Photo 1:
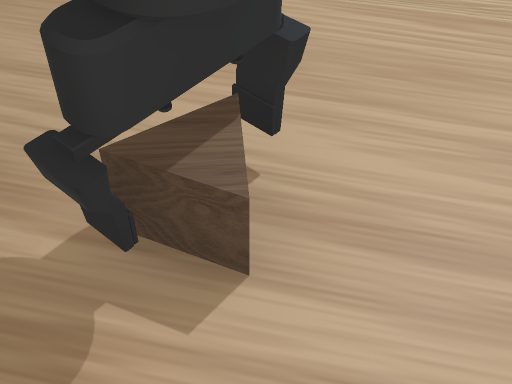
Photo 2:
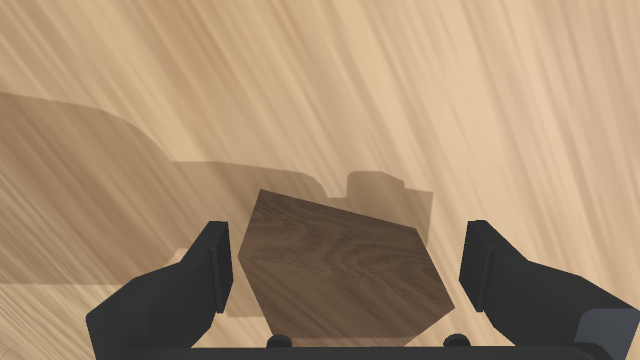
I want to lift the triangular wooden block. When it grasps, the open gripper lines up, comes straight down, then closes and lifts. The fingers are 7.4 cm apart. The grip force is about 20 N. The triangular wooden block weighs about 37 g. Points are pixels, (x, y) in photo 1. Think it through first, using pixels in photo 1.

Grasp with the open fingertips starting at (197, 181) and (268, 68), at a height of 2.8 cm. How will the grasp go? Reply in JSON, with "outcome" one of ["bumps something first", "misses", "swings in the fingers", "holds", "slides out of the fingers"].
Way in: a finger hits the triangular wooden block at (220, 162).
Answer: {"outcome": "bumps something first"}
